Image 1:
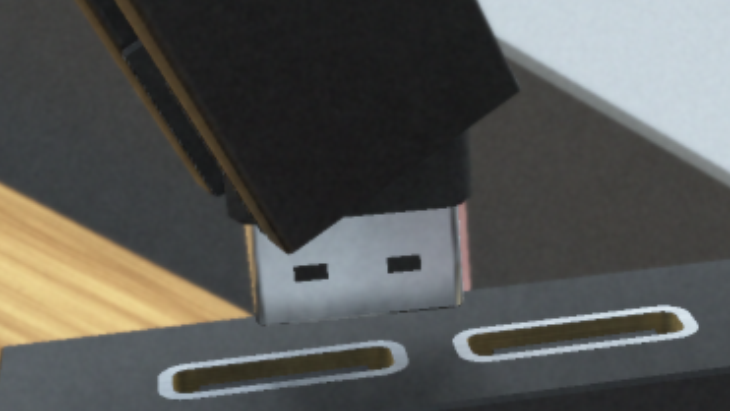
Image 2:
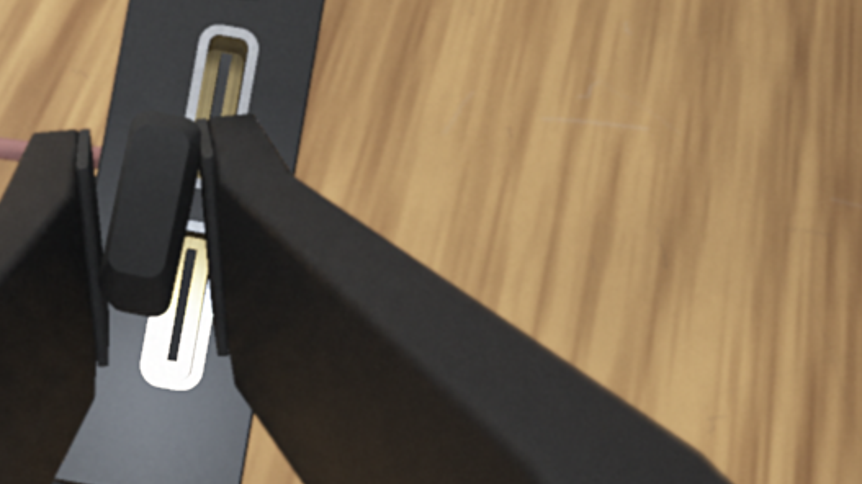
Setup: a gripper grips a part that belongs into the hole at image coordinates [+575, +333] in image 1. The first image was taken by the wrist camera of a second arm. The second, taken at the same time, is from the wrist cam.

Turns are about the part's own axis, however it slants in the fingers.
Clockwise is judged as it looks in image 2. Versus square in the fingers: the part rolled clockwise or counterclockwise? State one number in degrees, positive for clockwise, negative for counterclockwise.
17
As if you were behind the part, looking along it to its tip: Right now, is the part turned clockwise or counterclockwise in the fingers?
Clockwise
